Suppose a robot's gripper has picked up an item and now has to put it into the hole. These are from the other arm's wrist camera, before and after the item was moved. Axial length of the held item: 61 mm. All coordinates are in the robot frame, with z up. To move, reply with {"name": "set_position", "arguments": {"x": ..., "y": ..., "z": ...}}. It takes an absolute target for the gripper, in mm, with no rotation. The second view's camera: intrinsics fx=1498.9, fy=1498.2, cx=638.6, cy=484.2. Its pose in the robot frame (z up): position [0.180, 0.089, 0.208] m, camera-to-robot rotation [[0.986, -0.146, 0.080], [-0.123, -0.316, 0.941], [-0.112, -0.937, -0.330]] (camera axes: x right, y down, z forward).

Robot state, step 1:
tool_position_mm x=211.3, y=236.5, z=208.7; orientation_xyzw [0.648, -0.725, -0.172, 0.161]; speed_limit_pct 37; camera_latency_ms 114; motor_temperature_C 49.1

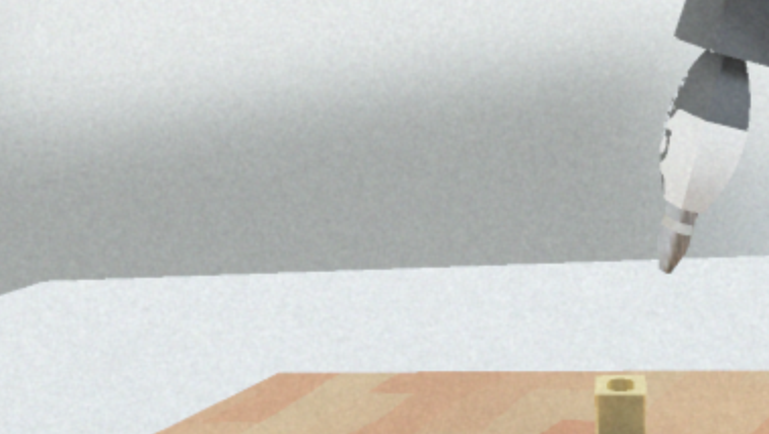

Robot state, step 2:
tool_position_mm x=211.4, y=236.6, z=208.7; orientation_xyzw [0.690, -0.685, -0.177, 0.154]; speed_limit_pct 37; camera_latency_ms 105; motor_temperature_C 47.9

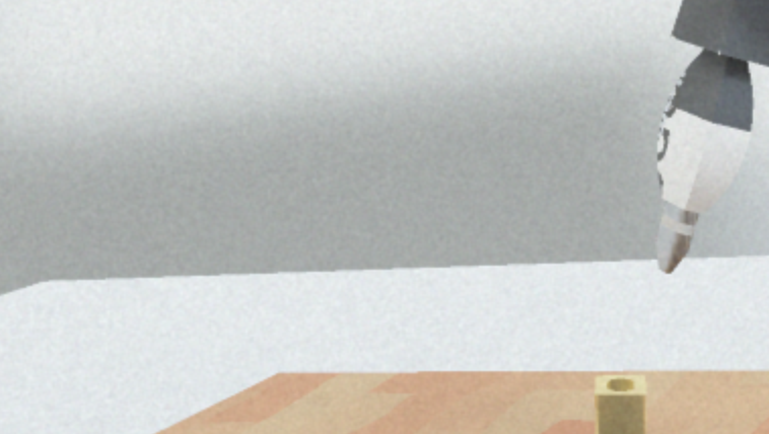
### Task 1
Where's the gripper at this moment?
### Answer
x=211.4, y=236.6, z=208.7
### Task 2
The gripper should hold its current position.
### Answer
{"name": "set_position", "arguments": {"x": 211.4, "y": 236.6, "z": 208.7}}
